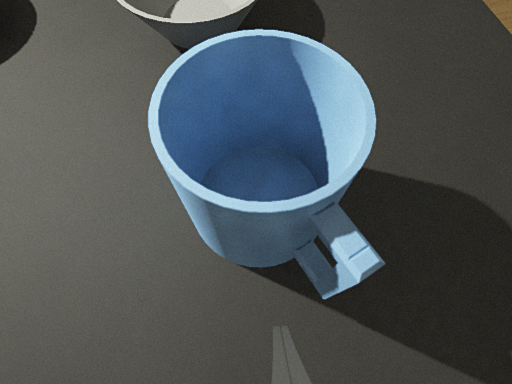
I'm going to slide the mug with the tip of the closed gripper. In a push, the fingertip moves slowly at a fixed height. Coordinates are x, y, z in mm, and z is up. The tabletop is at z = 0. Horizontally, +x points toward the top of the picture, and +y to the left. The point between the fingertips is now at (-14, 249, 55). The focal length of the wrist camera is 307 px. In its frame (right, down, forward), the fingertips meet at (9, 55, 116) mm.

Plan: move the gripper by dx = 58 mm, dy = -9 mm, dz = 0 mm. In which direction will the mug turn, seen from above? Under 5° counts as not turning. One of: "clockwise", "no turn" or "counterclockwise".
counterclockwise
